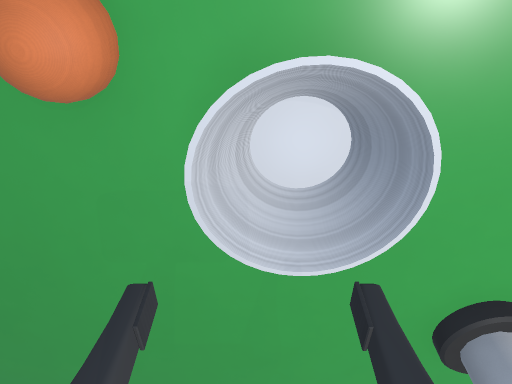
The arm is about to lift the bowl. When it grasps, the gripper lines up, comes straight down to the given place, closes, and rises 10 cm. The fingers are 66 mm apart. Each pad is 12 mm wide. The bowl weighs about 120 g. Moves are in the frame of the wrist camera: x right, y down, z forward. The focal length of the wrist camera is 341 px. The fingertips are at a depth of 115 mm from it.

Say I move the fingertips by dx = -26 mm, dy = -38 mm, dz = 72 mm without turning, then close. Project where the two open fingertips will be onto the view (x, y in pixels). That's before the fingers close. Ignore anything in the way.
[147, 184] and [267, 184]

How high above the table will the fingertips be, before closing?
48 mm

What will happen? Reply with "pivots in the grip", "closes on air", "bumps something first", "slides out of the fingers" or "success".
pivots in the grip

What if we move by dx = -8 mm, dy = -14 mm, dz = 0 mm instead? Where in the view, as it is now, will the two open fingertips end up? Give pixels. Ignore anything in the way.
[131, 252] and [328, 252]

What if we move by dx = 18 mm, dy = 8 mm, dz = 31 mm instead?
[219, 291] and [374, 291]

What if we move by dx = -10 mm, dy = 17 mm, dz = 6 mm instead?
[133, 335] and [319, 336]

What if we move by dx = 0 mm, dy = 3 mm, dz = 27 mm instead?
[174, 280] and [333, 280]
